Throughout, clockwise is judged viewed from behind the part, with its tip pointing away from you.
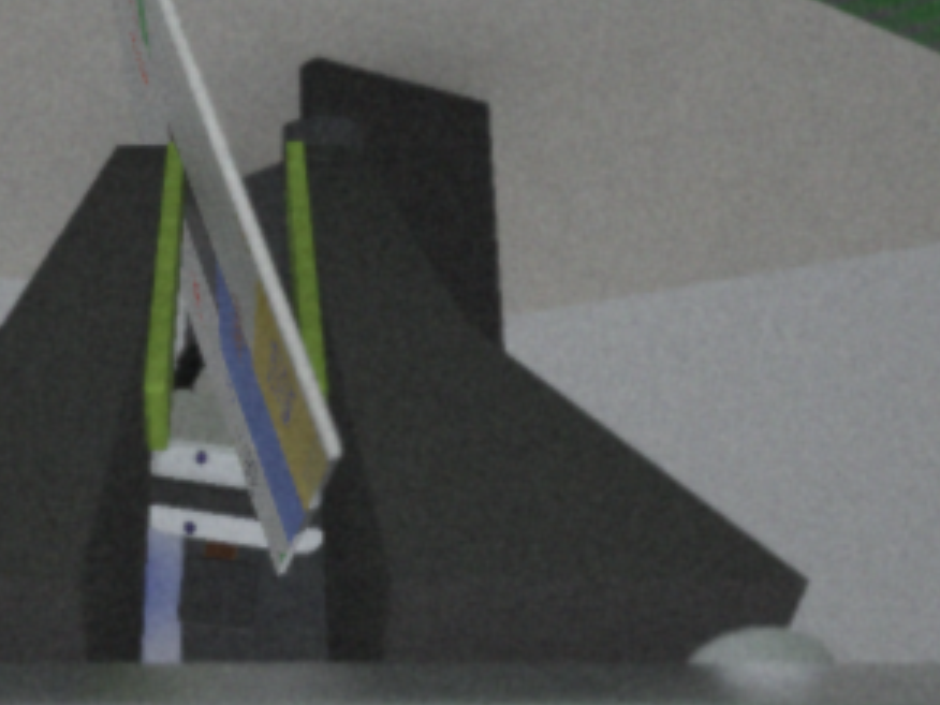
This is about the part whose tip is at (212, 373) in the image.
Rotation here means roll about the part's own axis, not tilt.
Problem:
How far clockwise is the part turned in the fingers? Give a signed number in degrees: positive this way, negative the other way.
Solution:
-19
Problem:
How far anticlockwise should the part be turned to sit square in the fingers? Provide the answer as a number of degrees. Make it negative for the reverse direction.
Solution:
-19
